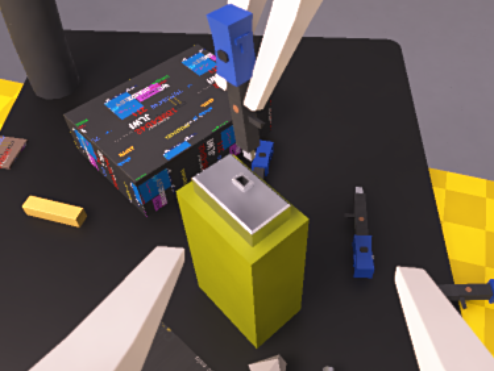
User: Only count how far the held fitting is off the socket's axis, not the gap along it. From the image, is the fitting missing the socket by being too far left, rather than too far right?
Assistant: No

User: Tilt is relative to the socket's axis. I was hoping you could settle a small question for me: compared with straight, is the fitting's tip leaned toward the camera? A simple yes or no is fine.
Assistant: Yes

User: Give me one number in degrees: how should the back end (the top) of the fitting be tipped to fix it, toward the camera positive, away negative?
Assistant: +4.7°

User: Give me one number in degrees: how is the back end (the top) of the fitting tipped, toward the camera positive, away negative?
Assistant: -4.7°

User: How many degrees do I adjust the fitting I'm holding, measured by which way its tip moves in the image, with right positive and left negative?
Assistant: -3.7°

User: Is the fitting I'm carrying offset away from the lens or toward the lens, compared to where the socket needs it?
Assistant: It's offset away from the lens.
